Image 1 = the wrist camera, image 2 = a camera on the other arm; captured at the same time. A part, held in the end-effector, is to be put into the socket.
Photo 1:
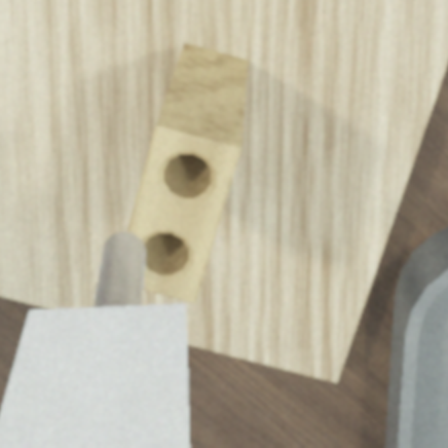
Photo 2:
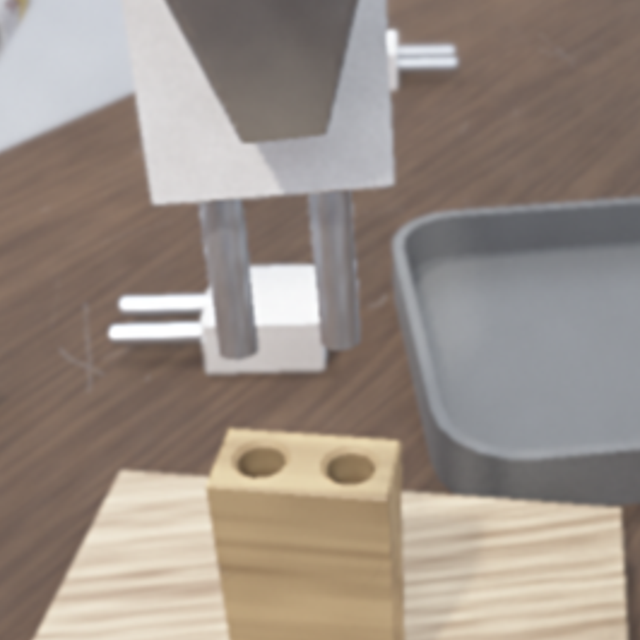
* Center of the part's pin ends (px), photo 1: [124, 300]
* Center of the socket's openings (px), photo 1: [175, 218]
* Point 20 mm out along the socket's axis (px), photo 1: [157, 300]
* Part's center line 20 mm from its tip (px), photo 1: [112, 423]
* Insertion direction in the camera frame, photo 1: [0.01, -0.21, 0.98]
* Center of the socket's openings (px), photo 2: [305, 461]
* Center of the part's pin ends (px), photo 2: [289, 345]
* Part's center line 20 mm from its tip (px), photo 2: [274, 187]
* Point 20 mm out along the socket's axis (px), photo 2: [294, 337]
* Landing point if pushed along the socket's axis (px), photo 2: [301, 479]
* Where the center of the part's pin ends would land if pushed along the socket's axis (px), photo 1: [149, 213]
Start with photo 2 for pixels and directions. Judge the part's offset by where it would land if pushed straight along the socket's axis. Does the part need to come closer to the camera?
No.
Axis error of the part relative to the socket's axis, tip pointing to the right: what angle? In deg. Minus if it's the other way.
0
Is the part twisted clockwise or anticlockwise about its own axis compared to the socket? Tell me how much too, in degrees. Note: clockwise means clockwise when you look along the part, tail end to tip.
Anticlockwise, 15 degrees
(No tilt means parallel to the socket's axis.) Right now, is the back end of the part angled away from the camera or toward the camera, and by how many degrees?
Away from the camera, 6 degrees
